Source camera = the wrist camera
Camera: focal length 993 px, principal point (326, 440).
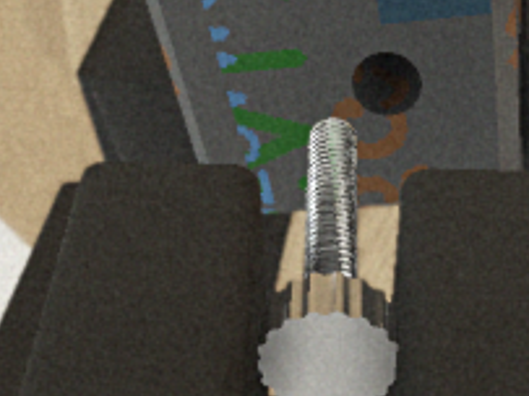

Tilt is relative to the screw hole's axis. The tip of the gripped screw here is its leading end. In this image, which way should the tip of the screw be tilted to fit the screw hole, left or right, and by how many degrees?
Right, 6.8 degrees

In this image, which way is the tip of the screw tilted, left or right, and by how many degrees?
Left, 6.8 degrees

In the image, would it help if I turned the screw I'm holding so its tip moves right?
Yes

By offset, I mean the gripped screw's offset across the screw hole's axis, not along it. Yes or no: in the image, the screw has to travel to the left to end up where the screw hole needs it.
No
